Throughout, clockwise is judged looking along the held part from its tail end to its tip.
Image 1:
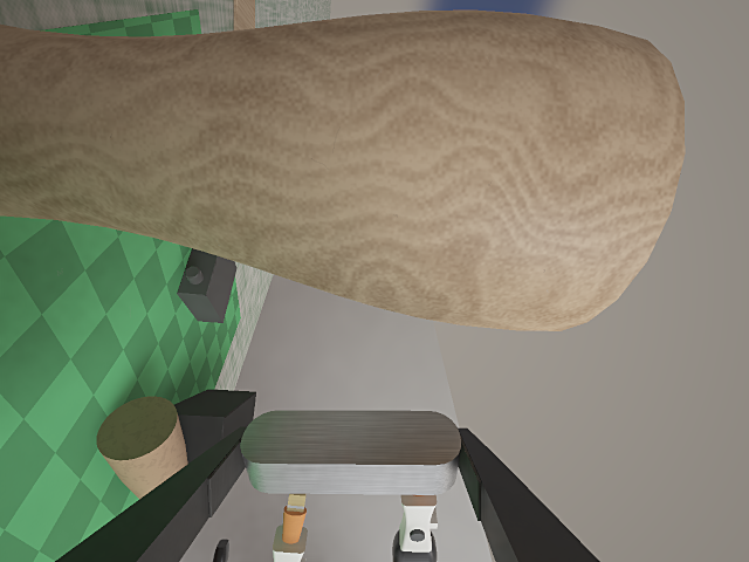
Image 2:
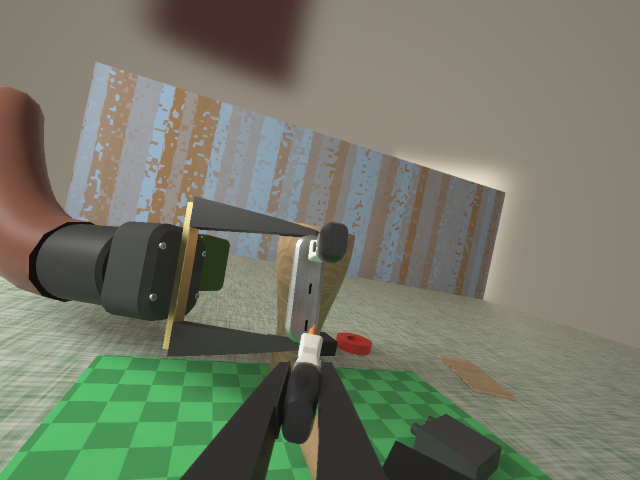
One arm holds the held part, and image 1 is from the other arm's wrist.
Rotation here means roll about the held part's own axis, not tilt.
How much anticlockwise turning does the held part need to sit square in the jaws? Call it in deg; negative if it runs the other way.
11
